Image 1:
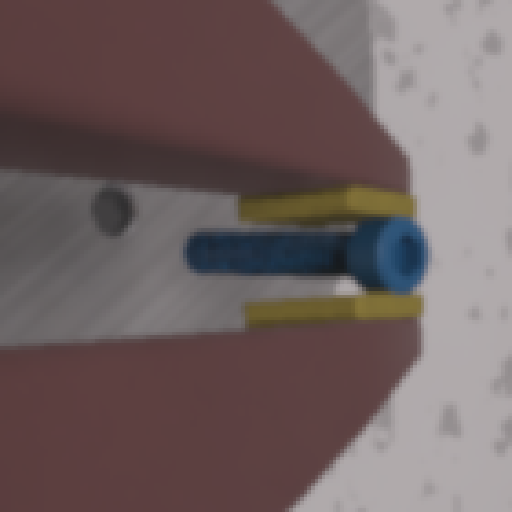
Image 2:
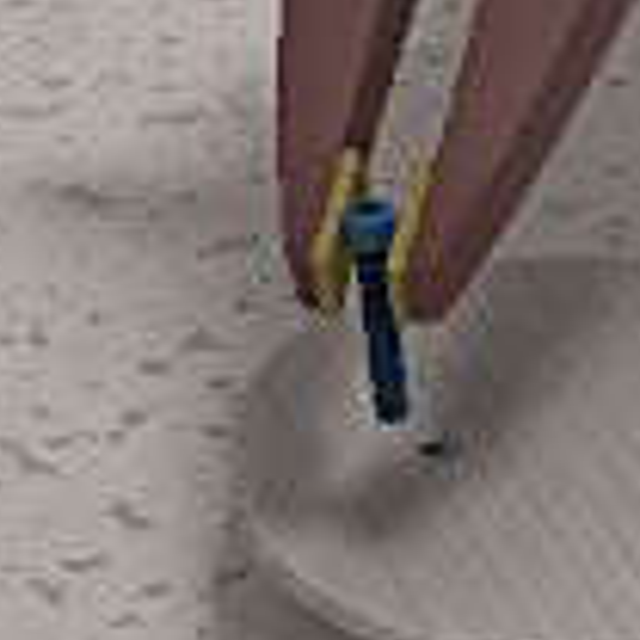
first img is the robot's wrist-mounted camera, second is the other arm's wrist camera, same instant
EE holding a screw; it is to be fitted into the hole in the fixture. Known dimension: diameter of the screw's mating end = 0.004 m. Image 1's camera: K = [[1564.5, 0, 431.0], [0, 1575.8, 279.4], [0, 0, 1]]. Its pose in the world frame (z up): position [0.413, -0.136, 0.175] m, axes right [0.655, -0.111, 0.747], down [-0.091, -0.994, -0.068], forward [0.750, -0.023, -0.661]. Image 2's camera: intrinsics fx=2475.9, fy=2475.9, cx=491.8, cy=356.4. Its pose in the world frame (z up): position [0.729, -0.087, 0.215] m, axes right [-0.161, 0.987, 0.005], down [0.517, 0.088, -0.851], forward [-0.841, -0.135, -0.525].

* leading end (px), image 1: x=199, y=252
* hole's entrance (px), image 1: x=115, y=210
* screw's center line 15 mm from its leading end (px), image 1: x=315, y=254
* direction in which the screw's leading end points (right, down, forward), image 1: [-0.75, -0.02, 0.67]
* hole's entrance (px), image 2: x=439, y=446
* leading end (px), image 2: x=392, y=415
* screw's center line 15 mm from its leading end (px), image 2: x=378, y=296
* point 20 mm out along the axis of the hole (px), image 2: x=438, y=293
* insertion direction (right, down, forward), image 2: [0.00, 0.85, 0.52]
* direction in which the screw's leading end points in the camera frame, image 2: [0.08, 0.86, 0.50]
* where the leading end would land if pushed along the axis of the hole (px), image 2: x=393, y=462
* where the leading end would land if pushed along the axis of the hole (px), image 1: x=155, y=257
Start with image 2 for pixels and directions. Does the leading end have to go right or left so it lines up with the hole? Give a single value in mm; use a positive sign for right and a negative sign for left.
5
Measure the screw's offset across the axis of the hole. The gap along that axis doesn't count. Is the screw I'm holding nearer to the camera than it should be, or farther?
It's nearer than it should be.
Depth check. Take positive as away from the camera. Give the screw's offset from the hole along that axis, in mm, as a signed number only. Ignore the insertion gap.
-3
